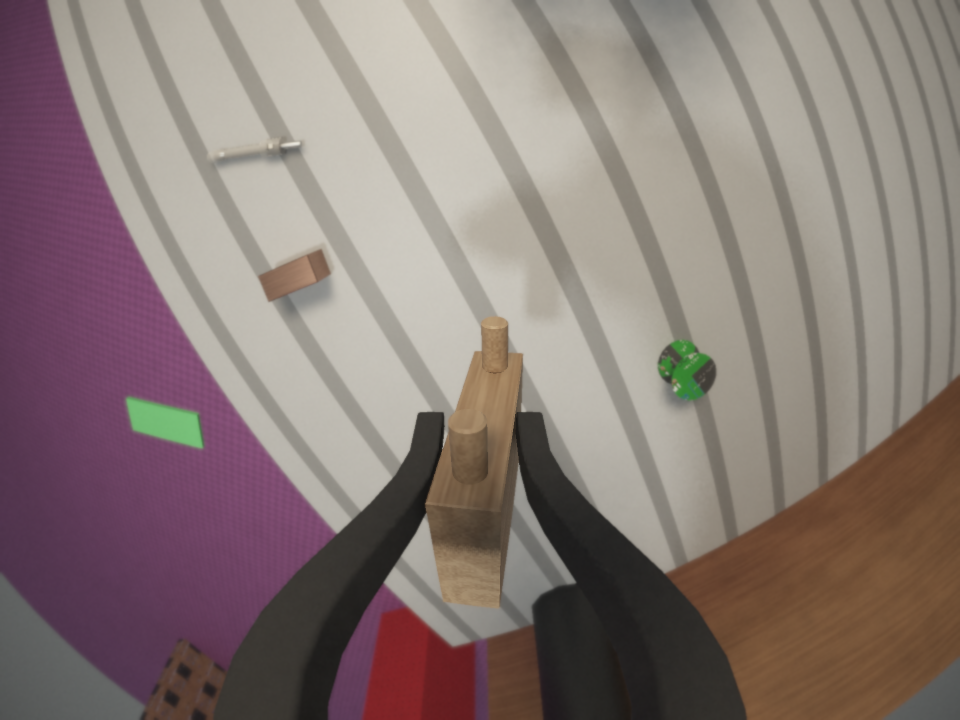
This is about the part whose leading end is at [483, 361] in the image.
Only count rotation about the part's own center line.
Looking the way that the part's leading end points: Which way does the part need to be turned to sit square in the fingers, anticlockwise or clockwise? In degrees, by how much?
Clockwise, 9°

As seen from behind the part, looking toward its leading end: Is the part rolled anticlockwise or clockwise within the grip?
Anticlockwise

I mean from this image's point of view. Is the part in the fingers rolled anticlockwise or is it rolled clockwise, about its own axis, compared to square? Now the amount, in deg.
Clockwise, 9°

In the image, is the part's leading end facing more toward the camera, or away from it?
Toward

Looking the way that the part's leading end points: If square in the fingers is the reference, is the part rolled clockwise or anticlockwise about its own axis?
Anticlockwise
